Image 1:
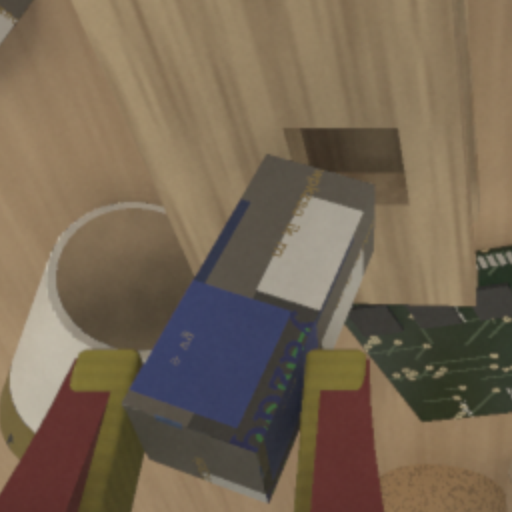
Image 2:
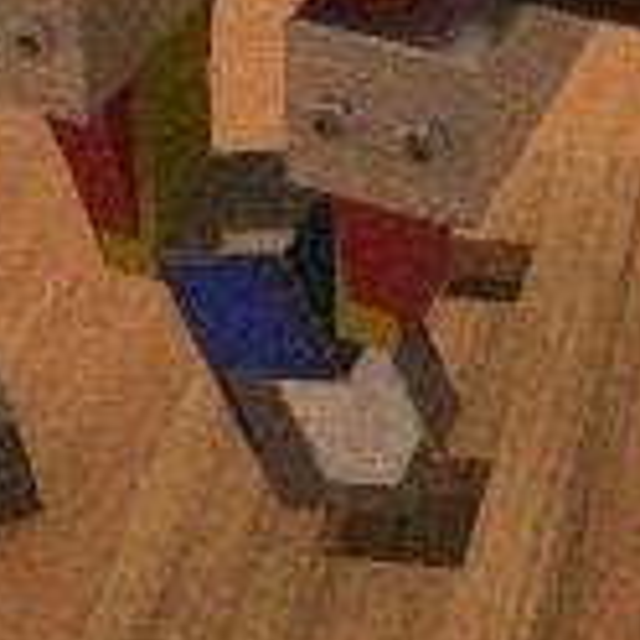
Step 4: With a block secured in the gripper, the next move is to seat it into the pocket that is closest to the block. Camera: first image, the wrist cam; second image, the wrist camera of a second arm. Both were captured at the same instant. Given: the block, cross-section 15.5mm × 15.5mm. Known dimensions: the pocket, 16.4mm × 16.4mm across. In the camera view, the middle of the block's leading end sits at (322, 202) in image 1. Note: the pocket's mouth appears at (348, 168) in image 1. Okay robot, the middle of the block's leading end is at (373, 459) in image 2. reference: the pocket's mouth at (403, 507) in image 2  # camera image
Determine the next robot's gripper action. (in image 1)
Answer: Tilt the block's rear end 12 degrees right and 5 degrees toward the camera, pivoting on its tip. Twist it 9 degrees counterclockwise, as seen from its rear end. Move the block 2.6 mm right and 0.5 mm toward the camera. Then push it straight in.
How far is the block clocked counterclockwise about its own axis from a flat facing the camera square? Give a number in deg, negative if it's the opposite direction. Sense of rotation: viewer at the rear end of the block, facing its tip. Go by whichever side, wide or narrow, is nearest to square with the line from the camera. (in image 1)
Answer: 17
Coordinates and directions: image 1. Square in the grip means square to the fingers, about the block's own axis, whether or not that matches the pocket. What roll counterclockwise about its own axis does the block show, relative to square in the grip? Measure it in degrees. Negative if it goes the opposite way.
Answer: 1
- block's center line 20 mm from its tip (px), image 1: (260, 330)
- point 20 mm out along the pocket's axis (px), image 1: (324, 286)
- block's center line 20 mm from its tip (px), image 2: (305, 319)
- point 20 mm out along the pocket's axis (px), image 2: (381, 369)
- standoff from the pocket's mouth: 6.7 mm
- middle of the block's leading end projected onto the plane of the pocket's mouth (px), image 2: (380, 503)
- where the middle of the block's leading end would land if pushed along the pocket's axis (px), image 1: (330, 167)
